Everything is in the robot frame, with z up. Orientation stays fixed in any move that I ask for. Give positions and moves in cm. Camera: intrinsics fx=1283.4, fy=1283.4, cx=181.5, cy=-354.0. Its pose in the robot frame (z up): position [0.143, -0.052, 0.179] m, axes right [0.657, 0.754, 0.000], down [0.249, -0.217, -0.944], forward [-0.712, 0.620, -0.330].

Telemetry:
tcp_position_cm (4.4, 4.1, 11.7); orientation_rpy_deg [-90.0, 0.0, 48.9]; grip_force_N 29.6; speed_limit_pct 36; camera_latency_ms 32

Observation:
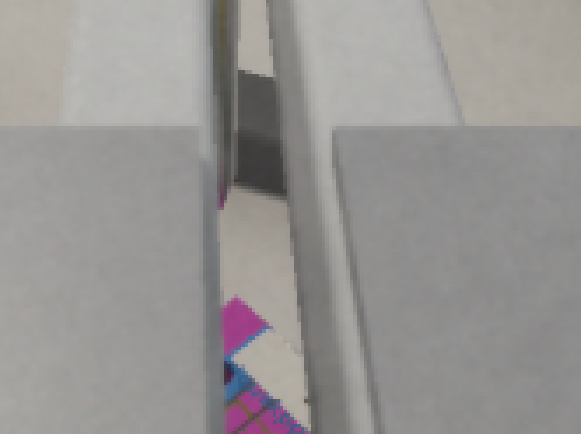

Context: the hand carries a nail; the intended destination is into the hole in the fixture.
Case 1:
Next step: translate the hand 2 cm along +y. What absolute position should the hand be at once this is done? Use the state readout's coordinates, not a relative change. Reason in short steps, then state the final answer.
Now at (4.4, 4.1, 11.7)
Move by (0.0, 2.0, 0.0)
x: 4.4 + 0.0 = 4.4
y: 4.1 + 2.0 = 6.1
z: 11.7 + 0.0 = 11.7
Answer: (4.4, 6.1, 11.7)
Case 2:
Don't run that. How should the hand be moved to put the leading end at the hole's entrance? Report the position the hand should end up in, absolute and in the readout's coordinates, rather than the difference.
(4.4, 4.1, 9.0)
